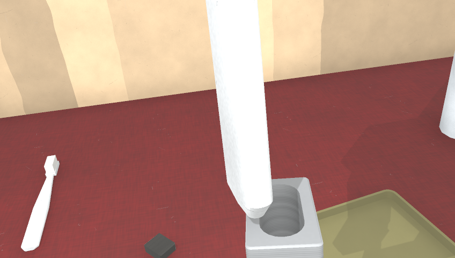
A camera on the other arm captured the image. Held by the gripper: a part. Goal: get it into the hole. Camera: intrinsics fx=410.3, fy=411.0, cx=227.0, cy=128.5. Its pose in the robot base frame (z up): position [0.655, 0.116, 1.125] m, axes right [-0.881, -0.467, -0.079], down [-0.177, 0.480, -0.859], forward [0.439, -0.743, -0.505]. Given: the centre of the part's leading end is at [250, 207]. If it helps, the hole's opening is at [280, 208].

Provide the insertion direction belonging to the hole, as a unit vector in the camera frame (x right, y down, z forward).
[0.11, 0.90, 0.41]
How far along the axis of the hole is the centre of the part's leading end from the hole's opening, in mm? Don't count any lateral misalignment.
2.3 mm
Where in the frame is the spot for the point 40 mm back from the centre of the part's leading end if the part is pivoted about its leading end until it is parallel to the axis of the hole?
[230, 9]
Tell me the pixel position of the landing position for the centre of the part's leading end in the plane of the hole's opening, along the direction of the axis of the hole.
[251, 216]
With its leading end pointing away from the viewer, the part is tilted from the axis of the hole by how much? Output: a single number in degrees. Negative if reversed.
-5
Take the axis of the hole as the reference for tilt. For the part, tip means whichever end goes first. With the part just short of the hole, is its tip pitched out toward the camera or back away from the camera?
Out toward the camera
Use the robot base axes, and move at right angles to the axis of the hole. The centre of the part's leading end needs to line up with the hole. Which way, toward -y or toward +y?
-y
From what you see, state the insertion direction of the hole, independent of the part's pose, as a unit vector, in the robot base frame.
[-0.07, 0.08, -0.99]
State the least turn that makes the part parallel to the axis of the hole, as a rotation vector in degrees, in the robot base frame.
[-4, -2, 0]
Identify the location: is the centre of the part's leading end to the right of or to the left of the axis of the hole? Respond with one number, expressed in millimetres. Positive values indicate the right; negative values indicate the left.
-6.2
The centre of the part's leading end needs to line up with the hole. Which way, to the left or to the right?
right
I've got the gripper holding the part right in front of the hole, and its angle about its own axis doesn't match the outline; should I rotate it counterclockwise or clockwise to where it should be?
Rotate it 23° clockwise.
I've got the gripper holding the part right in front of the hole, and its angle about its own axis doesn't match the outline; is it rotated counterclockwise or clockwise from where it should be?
It's rotated 23° counterclockwise from where it should be.
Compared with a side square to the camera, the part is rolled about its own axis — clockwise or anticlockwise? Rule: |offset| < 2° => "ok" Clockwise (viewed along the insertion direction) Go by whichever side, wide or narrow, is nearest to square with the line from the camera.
anticlockwise
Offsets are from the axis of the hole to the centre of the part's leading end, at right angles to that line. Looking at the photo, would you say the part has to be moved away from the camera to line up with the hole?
Yes
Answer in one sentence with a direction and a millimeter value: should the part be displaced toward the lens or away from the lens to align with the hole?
It should be displaced 2.1 mm away from the lens.
